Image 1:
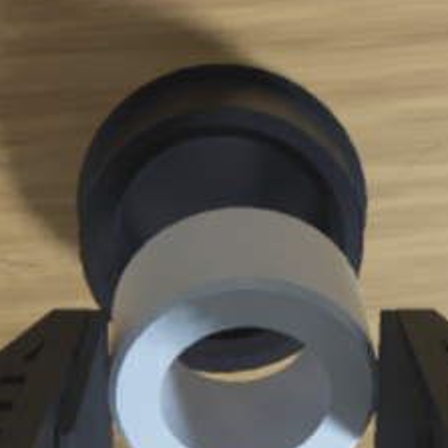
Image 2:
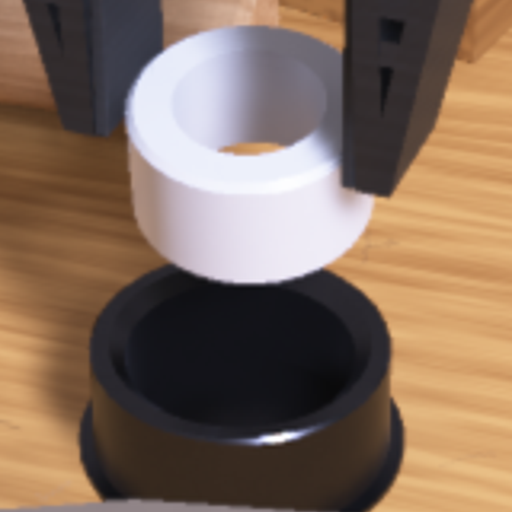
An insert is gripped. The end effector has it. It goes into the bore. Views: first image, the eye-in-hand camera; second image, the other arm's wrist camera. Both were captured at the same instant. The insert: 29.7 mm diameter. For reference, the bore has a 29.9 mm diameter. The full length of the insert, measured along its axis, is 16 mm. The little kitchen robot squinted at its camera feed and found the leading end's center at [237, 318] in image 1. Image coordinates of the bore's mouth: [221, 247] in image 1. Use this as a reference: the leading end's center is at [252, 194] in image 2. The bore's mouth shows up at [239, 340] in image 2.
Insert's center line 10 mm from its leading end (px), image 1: [242, 366]
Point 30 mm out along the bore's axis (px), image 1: [219, 339]
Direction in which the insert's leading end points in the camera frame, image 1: [-0.05, -0.56, 0.82]
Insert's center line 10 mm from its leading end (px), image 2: [250, 136]
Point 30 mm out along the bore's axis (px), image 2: [236, 148]
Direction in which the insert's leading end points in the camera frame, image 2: [0.06, 0.77, 0.63]
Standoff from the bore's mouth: 24 mm
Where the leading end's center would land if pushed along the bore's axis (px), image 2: [254, 344]
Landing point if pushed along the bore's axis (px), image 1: [236, 247]
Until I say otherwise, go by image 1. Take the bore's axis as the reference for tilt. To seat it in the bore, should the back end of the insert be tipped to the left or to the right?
left
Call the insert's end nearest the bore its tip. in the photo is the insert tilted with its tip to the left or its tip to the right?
left
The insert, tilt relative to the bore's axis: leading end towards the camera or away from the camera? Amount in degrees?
Towards, 10 degrees
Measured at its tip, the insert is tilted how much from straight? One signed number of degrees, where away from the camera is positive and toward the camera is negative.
-10°
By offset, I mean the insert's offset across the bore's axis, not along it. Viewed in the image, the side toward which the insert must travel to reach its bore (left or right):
Left
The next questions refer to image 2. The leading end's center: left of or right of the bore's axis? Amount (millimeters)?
Right, 2 mm
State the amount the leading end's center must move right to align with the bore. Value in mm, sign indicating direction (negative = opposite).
-2
